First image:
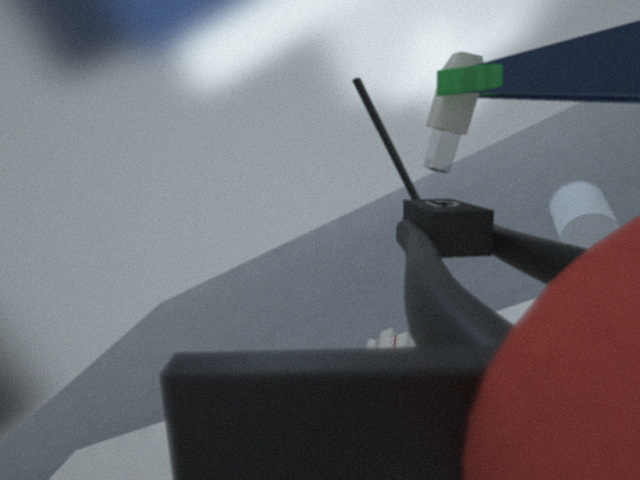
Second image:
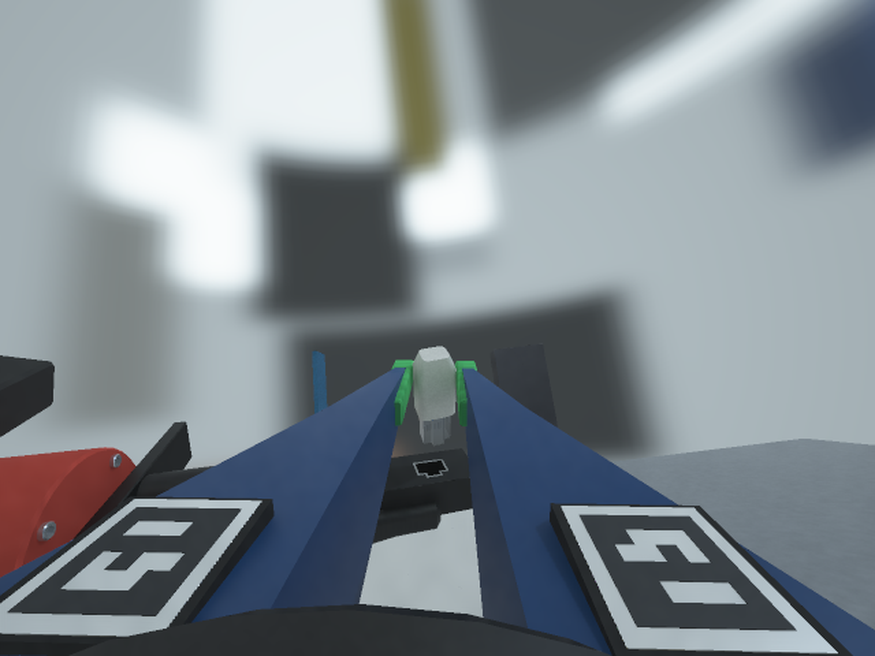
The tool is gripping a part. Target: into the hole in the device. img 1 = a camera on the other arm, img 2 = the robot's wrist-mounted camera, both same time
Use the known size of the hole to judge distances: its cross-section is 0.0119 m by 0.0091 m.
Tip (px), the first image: [434, 169]
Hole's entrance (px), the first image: [441, 203]
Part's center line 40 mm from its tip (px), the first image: [465, 60]
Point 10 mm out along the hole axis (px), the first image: [441, 178]
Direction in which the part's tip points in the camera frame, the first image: [-0.20, 0.93, 0.32]
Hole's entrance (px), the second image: [430, 466]
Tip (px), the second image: [434, 435]
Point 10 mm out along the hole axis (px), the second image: [431, 446]
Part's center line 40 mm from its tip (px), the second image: [434, 357]
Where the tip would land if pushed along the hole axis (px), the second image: [433, 463]
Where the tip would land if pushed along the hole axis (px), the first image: [433, 203]
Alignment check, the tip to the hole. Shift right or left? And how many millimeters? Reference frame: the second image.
Left, 1.0 mm
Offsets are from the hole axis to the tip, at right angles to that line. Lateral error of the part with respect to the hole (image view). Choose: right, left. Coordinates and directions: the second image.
Right
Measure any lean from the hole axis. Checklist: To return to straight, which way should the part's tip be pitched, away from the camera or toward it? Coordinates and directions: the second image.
The tip should be pitched 15° toward the camera.
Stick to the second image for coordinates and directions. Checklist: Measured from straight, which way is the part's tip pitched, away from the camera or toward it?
The tip is pitched 15° away from the camera.
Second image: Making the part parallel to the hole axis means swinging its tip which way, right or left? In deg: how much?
Left, 3 degrees
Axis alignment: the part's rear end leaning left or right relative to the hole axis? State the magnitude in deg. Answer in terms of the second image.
Left, 3 degrees
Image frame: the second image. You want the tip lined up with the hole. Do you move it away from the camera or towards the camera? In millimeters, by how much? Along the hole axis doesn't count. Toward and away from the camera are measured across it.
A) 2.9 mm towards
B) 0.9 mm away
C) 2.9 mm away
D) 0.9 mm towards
A
